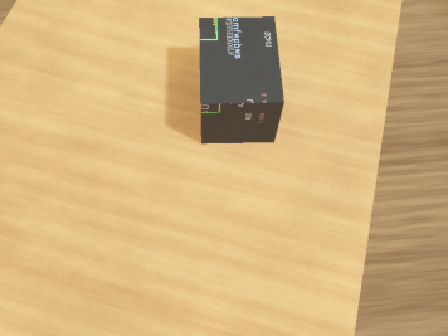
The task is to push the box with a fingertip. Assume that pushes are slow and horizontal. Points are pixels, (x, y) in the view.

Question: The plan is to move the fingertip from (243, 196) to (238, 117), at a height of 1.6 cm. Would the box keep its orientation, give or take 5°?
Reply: Yes.
